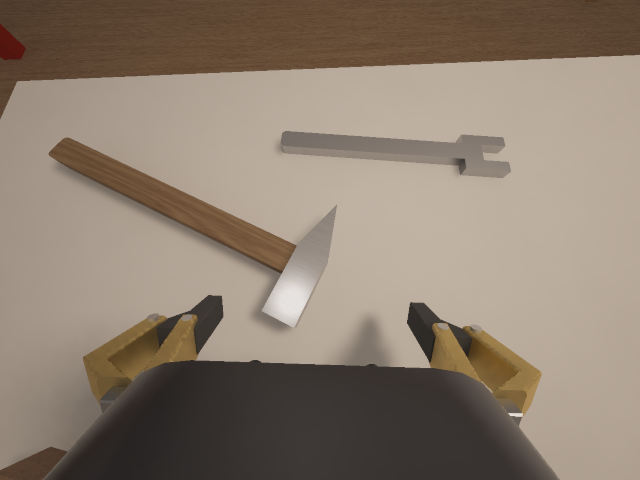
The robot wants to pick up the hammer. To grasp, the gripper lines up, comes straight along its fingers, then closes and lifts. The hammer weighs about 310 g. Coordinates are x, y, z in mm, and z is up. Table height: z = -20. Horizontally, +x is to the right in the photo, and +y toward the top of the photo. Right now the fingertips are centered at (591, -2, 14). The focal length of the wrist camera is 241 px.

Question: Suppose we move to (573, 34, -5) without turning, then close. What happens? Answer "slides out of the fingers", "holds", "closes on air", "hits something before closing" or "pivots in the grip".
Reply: slides out of the fingers

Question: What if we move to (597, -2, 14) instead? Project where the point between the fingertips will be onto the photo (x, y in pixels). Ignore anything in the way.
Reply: (326, 309)
